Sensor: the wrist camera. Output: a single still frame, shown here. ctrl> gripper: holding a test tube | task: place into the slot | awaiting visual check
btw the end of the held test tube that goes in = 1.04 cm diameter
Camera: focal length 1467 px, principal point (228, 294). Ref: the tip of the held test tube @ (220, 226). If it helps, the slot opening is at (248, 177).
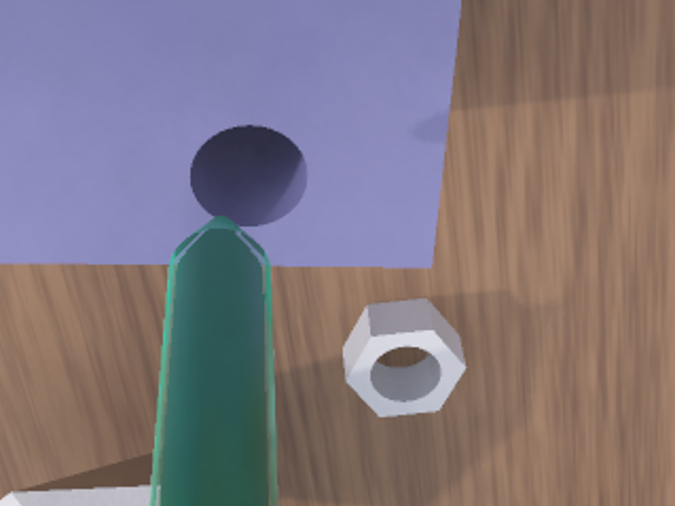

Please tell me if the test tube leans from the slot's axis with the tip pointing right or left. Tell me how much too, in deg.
0°
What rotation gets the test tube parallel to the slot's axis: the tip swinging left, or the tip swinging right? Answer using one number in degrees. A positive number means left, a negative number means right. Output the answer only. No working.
0
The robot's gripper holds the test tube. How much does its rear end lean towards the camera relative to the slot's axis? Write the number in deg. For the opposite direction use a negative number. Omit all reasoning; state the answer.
+3
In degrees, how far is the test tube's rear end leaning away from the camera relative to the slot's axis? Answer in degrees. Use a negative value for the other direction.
-3
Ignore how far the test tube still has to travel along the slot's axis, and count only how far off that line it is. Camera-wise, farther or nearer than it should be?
Nearer
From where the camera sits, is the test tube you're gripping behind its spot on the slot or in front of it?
In front
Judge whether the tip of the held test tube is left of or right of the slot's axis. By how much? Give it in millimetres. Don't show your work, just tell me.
left, 3.1 mm
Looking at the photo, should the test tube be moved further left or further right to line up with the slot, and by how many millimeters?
Further right, 3.1 mm
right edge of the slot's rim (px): (307, 176)
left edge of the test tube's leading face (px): (208, 226)
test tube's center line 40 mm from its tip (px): (214, 465)
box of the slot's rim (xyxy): [190, 125, 307, 226]
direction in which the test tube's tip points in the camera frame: [0.01, -0.54, 0.84]
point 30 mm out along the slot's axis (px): (251, 333)
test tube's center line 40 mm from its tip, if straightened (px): (217, 484)
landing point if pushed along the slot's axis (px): (221, 154)
